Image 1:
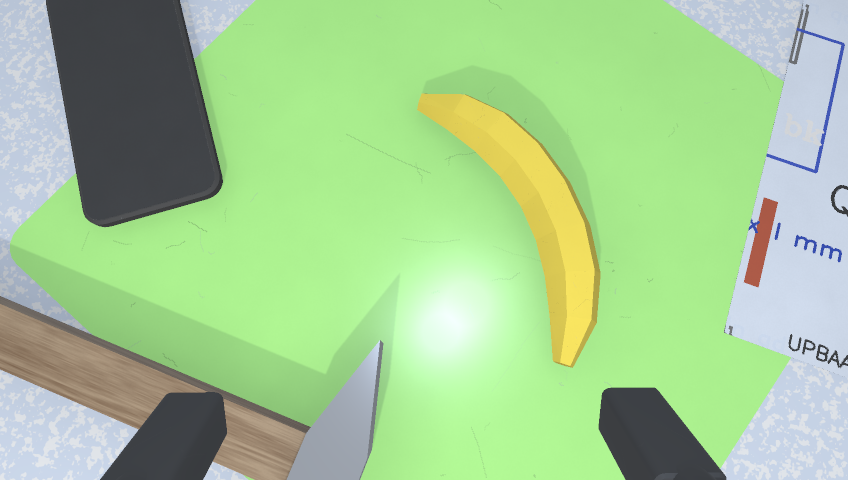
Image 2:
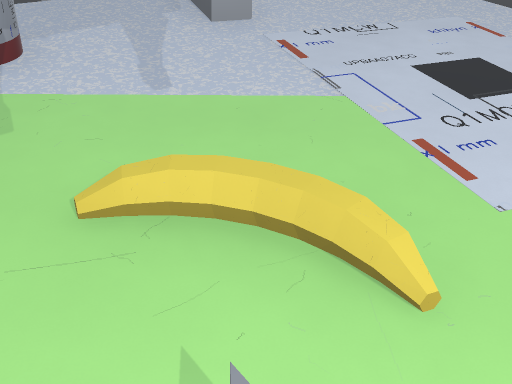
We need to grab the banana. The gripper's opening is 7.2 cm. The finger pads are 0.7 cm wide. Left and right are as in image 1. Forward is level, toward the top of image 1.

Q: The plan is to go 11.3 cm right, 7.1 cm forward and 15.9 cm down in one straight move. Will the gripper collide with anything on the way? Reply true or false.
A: true
